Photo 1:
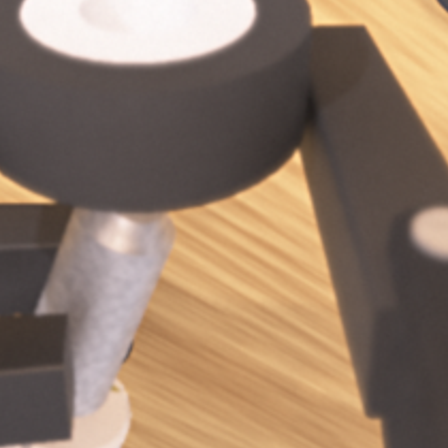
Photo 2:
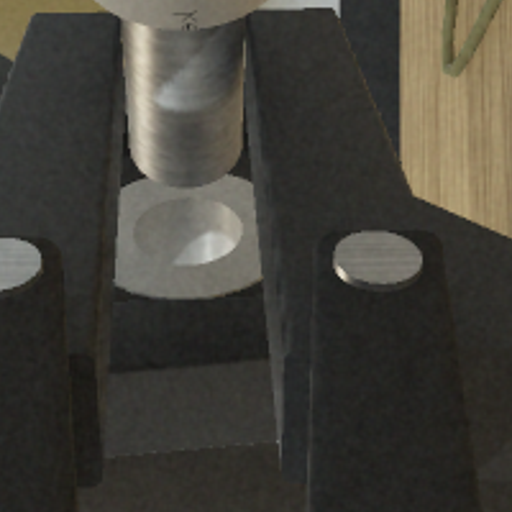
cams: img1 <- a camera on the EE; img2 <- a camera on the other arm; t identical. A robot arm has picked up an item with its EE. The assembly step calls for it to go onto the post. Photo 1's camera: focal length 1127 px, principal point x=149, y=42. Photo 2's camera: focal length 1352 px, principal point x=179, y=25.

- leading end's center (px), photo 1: x=139, y=122
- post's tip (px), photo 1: x=133, y=203
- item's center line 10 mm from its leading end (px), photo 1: x=138, y=18
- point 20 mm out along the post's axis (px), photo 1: x=208, y=15
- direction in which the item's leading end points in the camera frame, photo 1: [0.01, 0.89, 0.45]
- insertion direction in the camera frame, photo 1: [-0.32, 0.84, 0.45]
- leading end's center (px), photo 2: x=187, y=230
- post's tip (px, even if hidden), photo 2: x=185, y=156
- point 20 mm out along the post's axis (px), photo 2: x=188, y=278
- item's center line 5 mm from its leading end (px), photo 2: x=189, y=273
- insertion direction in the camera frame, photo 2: [-0.01, -0.67, -0.74]
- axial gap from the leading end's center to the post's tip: 8.3 mm
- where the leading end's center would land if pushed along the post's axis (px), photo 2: x=186, y=176
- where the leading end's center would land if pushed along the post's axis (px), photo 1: x=110, y=197
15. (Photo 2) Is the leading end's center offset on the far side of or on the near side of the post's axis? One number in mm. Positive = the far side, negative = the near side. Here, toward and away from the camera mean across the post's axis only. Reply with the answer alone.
-2.1
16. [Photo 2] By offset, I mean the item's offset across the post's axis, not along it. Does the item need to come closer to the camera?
No.
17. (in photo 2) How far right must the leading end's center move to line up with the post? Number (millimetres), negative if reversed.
0.0
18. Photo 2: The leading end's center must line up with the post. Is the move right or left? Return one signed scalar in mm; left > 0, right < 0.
0.0
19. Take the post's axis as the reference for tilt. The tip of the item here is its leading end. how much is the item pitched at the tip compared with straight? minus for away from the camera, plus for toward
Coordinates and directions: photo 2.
-19.0°
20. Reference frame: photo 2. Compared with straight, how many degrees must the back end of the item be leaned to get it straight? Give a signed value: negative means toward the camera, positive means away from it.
+19.0°
